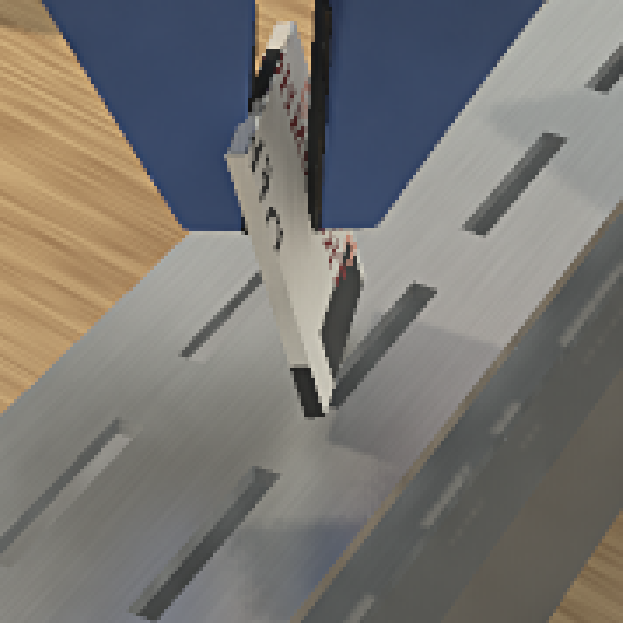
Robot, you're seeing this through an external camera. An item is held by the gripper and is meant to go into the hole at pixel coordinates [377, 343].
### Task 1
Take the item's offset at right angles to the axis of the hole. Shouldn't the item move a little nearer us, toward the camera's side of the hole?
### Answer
No
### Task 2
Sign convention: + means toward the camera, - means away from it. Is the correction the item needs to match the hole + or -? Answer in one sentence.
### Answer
The correction is -.
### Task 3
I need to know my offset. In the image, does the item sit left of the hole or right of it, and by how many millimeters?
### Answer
Left of it, 4 mm
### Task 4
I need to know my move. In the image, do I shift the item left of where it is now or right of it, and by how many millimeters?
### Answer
Right of it, 4 mm
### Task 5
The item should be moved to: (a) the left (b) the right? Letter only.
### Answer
b
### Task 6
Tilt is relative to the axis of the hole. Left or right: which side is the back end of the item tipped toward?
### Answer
Left
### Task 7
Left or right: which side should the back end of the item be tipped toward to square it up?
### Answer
Right
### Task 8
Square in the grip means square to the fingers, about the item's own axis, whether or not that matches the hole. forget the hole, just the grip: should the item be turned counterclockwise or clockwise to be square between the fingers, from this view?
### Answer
counterclockwise
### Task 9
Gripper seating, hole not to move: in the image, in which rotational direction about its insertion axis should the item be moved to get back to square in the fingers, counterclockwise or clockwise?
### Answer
Counterclockwise
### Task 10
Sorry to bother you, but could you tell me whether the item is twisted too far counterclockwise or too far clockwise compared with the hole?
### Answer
Counterclockwise
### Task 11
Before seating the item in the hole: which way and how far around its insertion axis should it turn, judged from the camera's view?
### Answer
clockwise 16°
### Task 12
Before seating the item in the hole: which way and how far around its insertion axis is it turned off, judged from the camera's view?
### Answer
counterclockwise 16°
